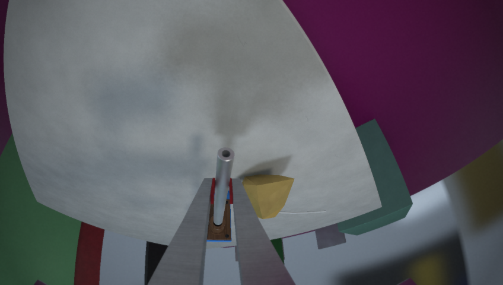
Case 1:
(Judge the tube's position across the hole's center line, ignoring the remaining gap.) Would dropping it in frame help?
No

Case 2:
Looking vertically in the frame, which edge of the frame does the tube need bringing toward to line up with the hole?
The top edge

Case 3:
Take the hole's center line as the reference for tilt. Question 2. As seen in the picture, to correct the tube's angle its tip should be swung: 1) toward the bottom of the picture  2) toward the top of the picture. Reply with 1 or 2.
2
